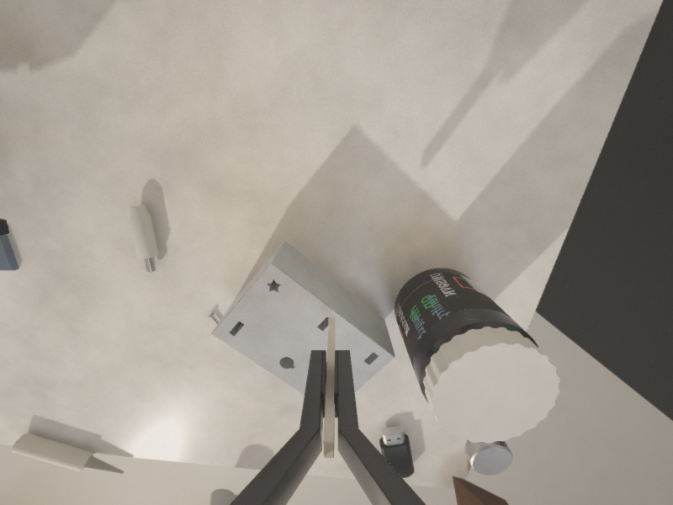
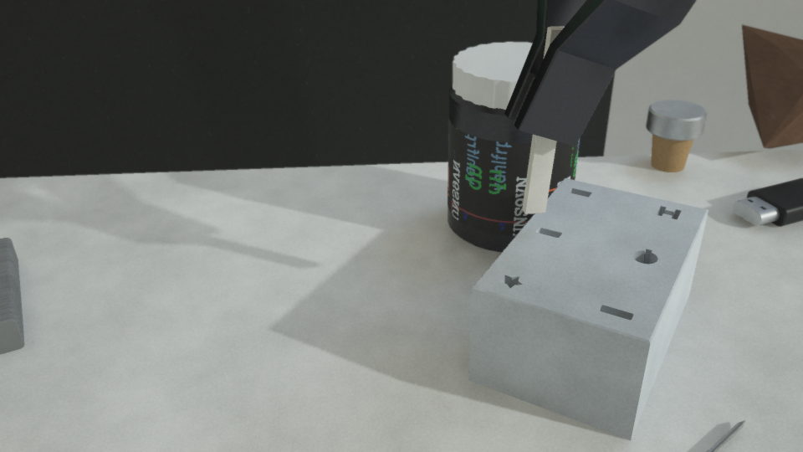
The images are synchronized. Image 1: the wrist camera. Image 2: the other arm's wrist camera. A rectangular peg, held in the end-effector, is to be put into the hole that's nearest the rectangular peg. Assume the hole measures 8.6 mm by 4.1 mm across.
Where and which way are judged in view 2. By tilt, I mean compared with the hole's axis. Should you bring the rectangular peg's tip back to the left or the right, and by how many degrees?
The right, 3°

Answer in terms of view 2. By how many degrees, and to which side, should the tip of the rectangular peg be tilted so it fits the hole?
3° to the right

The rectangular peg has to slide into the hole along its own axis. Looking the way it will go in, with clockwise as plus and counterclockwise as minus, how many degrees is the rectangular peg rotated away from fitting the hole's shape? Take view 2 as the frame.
-41°

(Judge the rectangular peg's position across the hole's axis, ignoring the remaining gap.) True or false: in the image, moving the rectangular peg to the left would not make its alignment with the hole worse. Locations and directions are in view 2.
False

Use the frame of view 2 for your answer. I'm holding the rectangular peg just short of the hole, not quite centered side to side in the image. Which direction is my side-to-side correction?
Rightward.

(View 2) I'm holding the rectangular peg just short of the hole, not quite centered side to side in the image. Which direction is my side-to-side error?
Leftward.

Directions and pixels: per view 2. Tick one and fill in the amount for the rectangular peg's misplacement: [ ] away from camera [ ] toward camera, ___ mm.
Away from camera, 1.9 mm
